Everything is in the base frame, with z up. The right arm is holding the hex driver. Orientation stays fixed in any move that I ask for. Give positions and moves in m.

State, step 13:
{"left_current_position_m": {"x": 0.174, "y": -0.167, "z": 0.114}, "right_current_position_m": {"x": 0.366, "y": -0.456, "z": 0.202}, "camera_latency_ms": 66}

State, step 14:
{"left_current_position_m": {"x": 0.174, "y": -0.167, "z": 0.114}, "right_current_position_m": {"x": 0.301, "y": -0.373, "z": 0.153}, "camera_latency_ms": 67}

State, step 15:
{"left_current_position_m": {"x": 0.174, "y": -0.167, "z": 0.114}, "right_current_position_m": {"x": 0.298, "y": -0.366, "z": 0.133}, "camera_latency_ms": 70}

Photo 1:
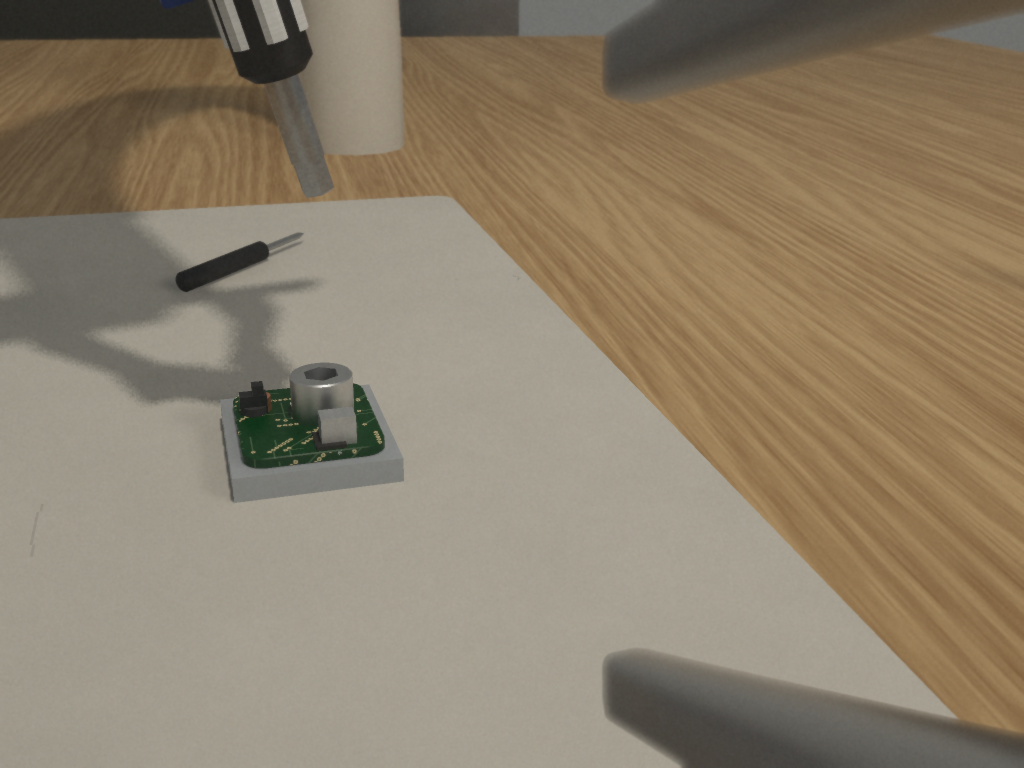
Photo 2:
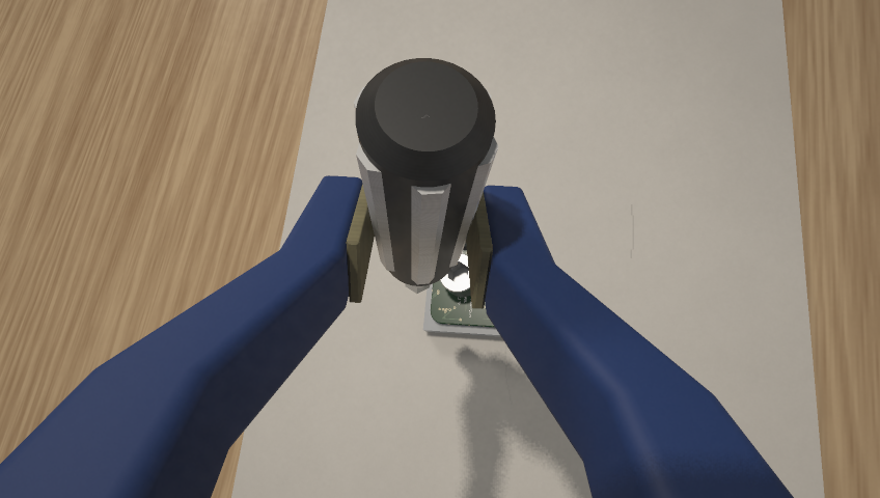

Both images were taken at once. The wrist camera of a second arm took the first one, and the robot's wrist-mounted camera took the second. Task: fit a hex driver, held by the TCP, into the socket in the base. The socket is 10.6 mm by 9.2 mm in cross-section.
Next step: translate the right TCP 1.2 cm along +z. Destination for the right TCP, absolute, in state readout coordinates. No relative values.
{"x": 0.298, "y": -0.366, "z": 0.145}

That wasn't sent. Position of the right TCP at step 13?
{"x": 0.366, "y": -0.456, "z": 0.202}
